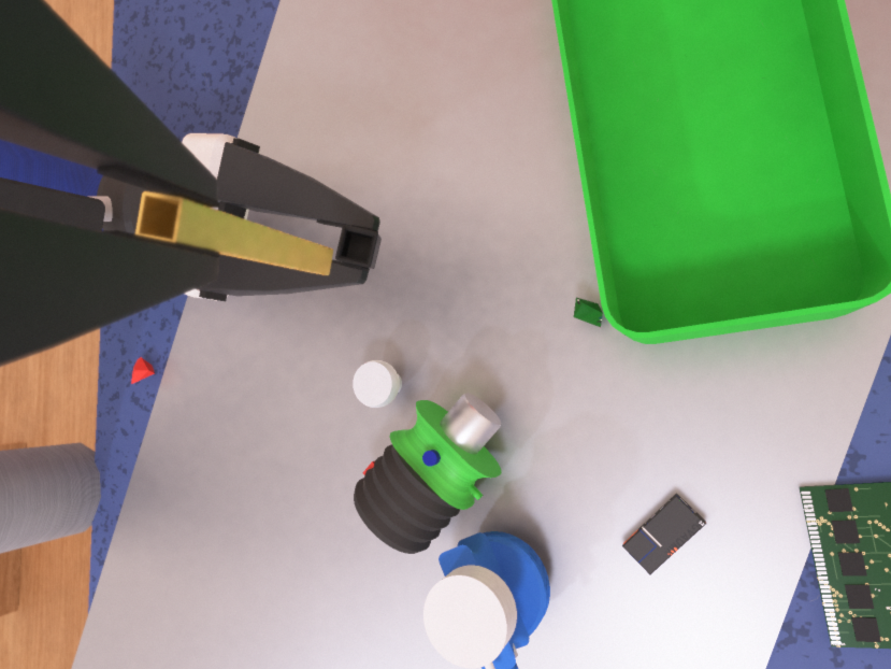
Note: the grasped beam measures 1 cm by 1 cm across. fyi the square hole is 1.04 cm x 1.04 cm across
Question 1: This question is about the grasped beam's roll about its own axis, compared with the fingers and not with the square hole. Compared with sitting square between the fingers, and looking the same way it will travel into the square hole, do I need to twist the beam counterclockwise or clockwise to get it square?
counterclockwise
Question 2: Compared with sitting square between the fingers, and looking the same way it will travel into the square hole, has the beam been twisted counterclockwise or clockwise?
clockwise
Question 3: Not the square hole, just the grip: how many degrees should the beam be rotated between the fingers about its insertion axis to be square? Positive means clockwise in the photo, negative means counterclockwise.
-11°
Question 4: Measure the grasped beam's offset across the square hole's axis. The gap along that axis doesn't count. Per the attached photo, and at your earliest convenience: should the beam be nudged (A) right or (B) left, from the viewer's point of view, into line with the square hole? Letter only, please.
A
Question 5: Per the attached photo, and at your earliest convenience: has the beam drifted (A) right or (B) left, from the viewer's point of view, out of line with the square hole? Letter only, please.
B
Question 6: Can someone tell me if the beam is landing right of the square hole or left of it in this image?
It's landing left of it.
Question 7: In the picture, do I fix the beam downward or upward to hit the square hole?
Fix it upward in the picture.
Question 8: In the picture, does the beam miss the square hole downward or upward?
It misses downward in the picture.
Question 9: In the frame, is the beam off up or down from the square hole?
down
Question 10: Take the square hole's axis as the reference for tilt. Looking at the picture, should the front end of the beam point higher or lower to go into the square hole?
higher
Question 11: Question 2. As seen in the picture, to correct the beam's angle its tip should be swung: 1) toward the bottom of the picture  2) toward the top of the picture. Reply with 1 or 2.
2
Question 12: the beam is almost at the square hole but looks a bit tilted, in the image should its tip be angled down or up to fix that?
its tip should be angled up.
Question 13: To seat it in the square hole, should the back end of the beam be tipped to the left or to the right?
right
